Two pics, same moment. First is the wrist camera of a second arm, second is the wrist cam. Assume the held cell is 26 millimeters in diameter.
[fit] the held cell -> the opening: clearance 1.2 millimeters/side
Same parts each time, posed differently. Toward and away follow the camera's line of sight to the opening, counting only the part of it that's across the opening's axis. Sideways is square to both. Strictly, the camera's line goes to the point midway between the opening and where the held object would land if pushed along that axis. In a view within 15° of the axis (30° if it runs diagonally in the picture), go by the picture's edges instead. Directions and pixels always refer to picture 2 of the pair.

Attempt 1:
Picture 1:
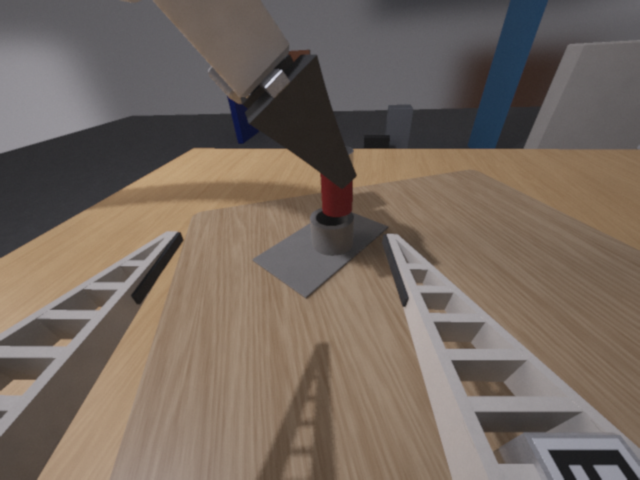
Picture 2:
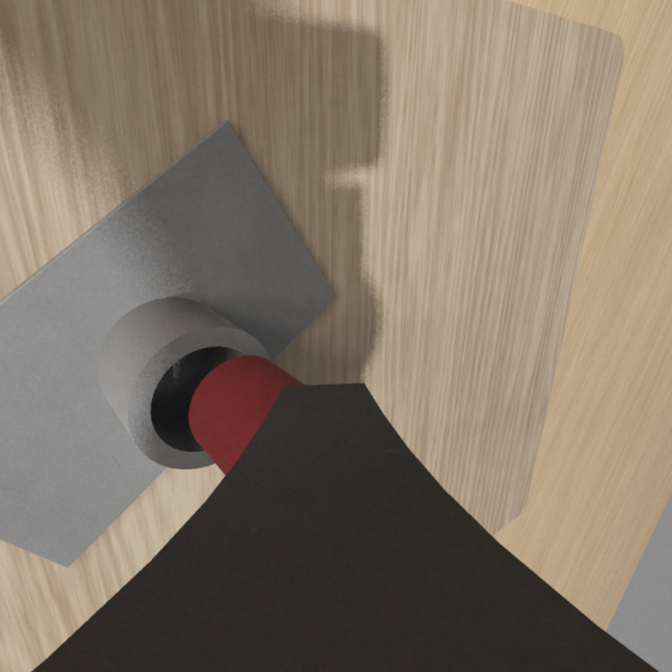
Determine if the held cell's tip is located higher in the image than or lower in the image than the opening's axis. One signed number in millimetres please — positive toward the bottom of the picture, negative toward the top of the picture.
-4
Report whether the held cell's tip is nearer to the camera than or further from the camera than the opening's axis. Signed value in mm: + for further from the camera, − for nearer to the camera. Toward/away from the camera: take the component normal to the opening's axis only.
3
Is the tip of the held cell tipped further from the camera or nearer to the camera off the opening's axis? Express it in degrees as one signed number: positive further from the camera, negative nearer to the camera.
1
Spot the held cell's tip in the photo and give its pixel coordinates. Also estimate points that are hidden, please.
(240, 404)

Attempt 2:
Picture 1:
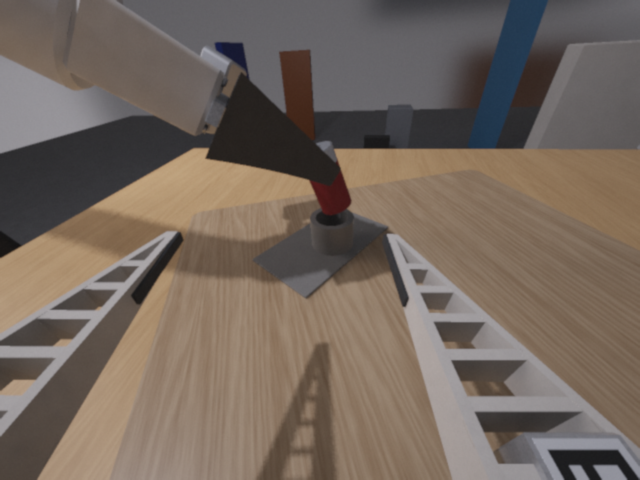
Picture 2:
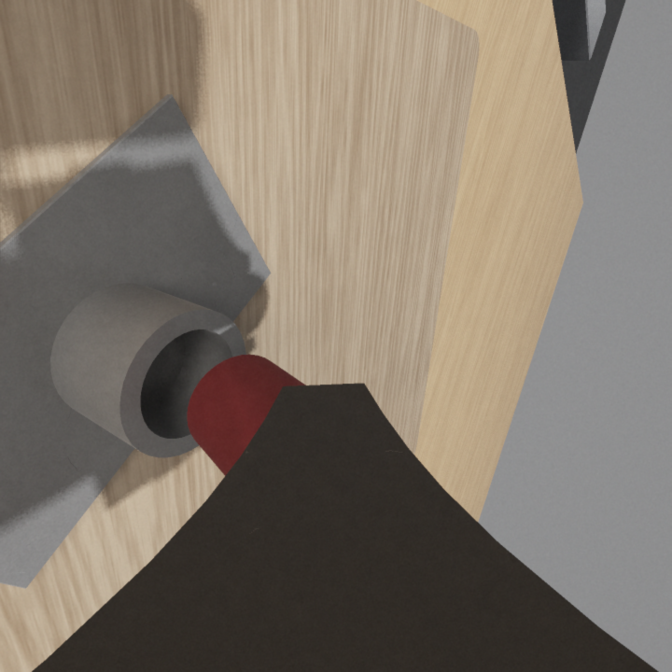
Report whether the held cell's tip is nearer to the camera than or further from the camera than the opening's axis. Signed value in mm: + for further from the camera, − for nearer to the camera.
5
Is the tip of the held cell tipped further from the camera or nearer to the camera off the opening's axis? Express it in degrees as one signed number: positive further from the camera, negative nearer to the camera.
15
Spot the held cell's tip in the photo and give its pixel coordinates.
(238, 403)

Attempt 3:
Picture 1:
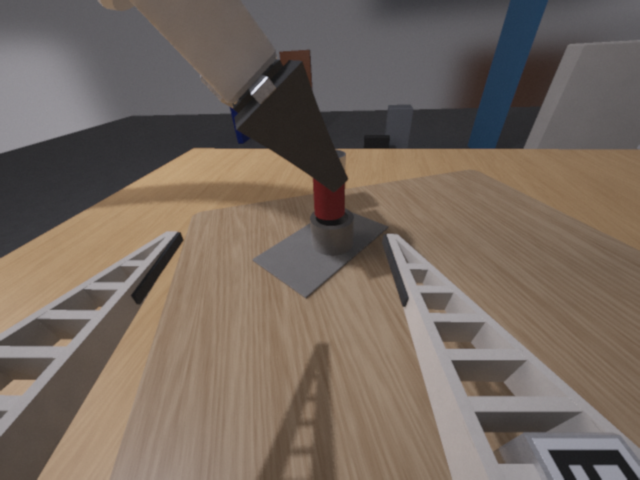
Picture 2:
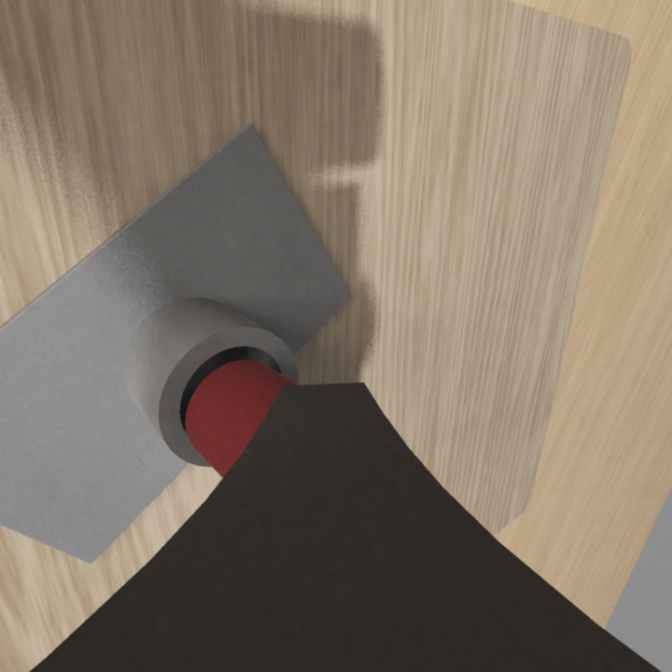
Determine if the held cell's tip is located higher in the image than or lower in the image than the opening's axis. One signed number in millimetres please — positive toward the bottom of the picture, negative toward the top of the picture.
2
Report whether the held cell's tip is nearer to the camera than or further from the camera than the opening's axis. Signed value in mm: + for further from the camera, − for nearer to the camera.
-1
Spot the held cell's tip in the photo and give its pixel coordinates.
(236, 409)

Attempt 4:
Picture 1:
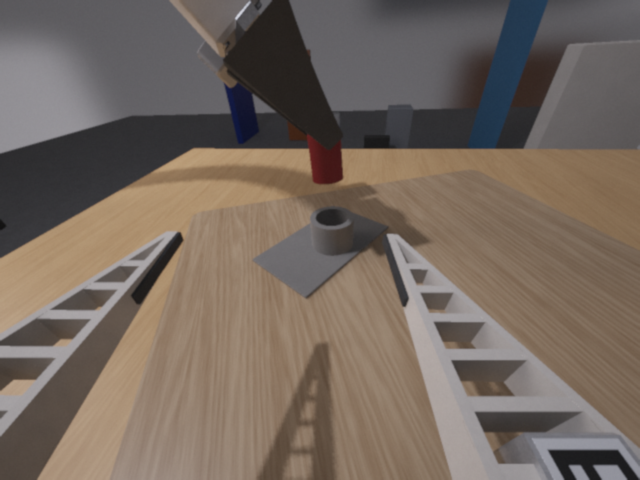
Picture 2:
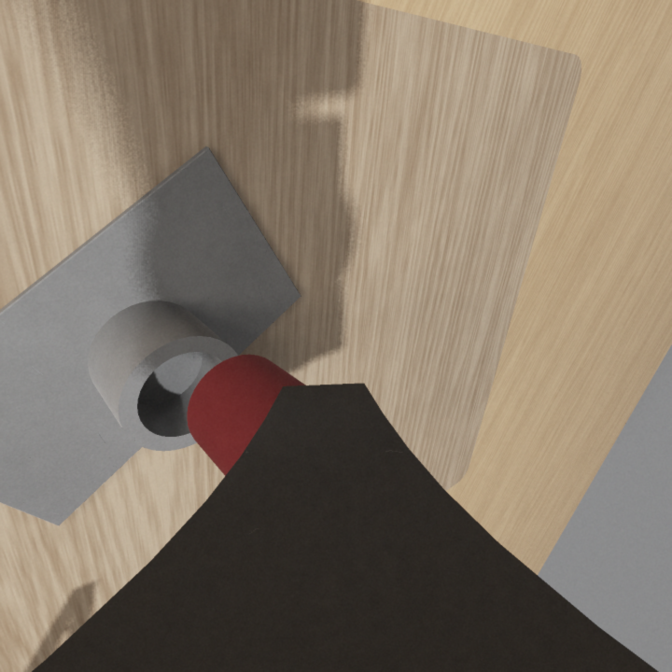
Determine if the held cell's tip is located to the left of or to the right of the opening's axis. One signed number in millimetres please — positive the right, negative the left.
8
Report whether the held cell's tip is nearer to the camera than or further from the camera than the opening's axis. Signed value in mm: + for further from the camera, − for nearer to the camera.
-11
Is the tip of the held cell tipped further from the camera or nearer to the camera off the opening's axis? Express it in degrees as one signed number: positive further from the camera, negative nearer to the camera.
6
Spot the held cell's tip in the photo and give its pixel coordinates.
(238, 403)

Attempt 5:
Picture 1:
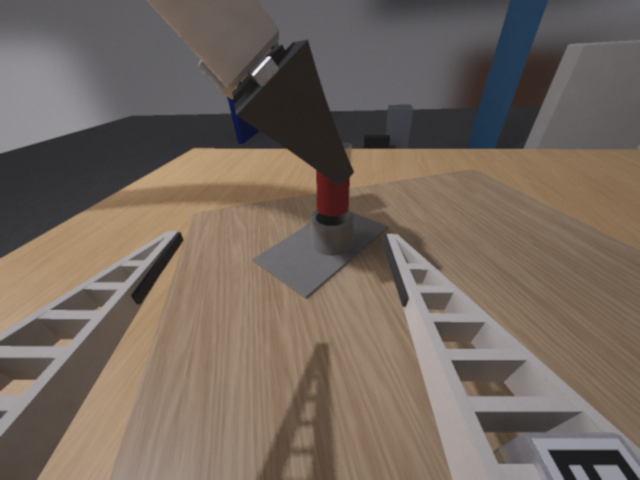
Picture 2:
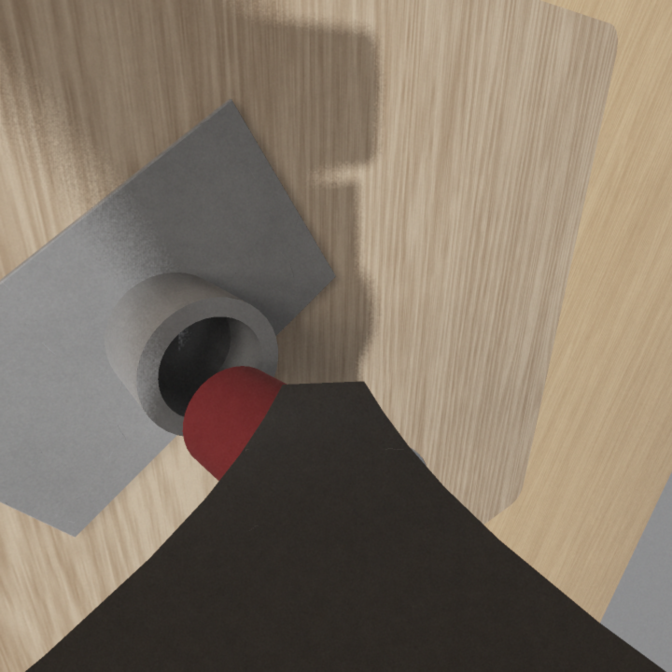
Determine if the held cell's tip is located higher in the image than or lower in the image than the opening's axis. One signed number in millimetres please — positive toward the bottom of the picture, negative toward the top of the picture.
5
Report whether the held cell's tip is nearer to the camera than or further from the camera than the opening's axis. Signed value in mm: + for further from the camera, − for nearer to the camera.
5
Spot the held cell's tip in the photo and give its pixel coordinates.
(233, 416)
